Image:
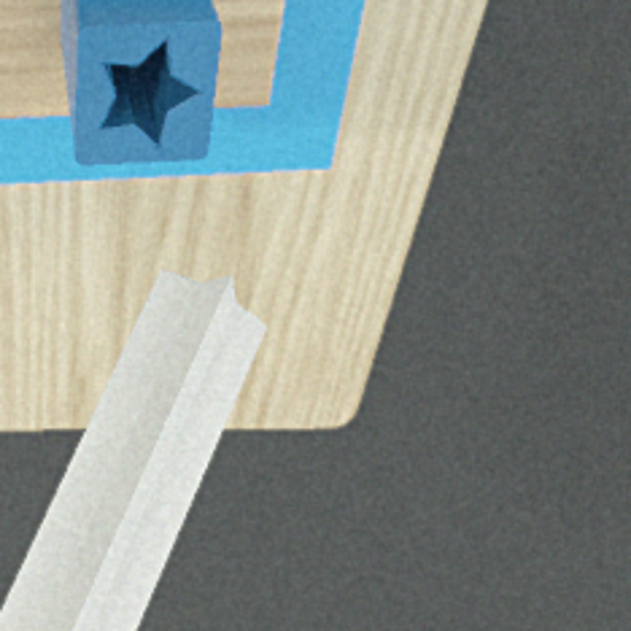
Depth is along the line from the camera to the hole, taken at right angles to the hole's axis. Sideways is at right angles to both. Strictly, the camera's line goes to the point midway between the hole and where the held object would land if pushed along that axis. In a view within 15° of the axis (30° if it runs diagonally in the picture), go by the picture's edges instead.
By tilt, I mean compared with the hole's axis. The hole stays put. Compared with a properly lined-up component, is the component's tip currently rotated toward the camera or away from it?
The tip is rotated 14° toward the camera.

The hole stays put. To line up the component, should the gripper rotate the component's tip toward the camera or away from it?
Rotate the tip 14° away from the camera.

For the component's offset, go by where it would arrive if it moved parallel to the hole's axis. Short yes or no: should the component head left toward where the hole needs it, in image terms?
Yes

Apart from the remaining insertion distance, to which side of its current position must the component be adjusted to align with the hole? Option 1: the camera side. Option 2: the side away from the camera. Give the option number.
1

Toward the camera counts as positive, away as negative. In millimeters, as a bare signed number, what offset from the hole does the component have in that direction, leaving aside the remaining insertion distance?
-5.7

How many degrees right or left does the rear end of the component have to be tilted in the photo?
31° right.
